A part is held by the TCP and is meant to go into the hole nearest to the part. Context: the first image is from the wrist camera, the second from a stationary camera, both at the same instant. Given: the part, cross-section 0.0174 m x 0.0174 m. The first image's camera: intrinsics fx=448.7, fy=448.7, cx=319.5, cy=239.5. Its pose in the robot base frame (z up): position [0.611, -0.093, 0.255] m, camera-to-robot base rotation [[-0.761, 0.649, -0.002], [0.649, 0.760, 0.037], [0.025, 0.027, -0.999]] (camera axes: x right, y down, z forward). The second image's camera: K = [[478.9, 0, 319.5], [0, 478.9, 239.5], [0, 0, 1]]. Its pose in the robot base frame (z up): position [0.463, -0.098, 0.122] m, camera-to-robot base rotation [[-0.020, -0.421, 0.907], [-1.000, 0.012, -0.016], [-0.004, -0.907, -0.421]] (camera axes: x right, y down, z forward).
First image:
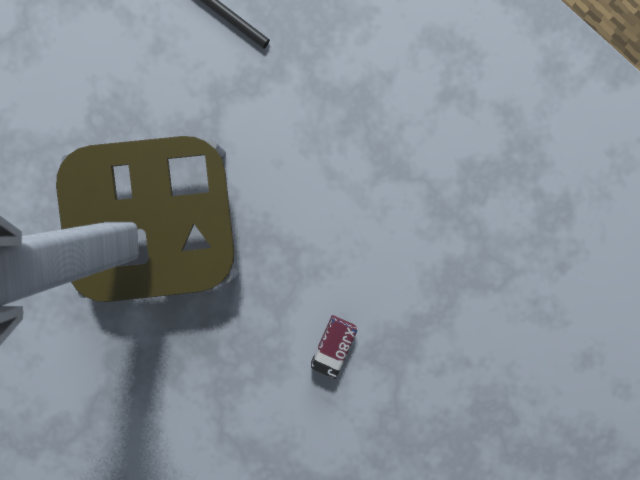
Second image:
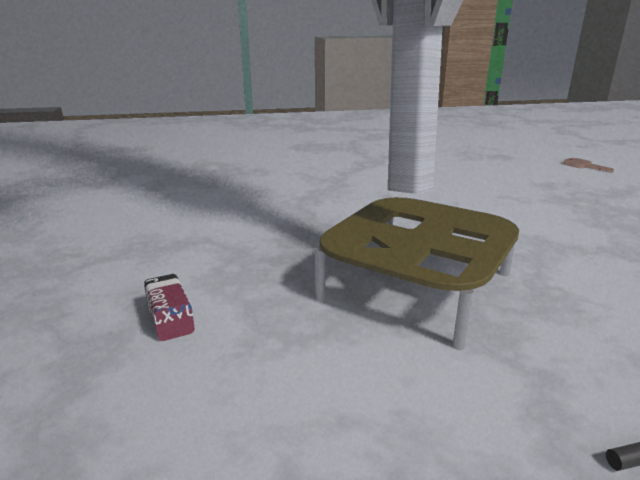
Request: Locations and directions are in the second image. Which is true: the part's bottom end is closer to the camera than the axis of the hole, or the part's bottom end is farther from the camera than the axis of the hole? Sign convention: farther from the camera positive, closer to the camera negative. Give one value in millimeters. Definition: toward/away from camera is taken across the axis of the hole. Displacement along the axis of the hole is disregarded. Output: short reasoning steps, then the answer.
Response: The second image: leading end at [410, 189], hole at [403, 219]
The first image: leading end at [120, 241], hole at [129, 247]
Let g be the gap along the axis, d the offset away from the second image's camera, and s the offset to the right in the second image
s ≈ 2.1 mm
In the second image it looks 14.6 mm out along the axis: 0.93 g + 0.38 d = 14.6
In the first image it looks 3.6 mm out along the axis: 0.37 g + 0.86 d + 0.35 s = 3.6
Solving: g = 17.4 mm, d = -4.2 mm
Answer: -4.2
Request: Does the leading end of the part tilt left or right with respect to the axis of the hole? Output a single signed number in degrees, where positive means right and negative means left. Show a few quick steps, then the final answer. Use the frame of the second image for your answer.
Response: Leading end at [410, 189]
50 mm back along its center line: [415, 79]
If it were straight, that would be at [419, 80]
The difference has a component of 3.8 px left
At about 2.29 px/mm, that's 3.8 / 2.29 = 1.7 mm
Its tail end leans asin(1.7 / 50) = 2° that way, so its leading end points right
Answer: 2
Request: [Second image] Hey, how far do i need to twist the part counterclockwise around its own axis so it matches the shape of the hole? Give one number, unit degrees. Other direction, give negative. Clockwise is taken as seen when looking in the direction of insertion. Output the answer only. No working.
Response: 6
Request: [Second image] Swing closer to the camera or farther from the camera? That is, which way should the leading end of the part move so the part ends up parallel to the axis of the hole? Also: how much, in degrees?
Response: farther, 9°
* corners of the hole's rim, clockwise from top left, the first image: [109, 232], [145, 228], [149, 263], [113, 267]
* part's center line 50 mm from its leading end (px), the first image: [42, 260]
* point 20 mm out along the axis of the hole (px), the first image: [111, 249]
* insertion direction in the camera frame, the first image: [-0.02, -0.03, 1.00]
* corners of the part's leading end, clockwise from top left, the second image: [385, 190], [403, 185], [435, 189], [417, 194]
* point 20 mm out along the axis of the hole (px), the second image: [406, 181]
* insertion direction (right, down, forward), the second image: [0.00, 0.91, 0.42]
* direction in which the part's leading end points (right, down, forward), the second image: [0.01, 0.96, 0.27]
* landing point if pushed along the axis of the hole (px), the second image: [407, 223]
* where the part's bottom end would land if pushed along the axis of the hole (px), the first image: [134, 240]
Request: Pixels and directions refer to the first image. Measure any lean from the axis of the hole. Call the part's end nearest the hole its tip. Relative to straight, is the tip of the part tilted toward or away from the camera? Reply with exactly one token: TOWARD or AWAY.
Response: TOWARD
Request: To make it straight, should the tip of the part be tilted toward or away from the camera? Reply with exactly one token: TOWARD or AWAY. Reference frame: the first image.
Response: AWAY
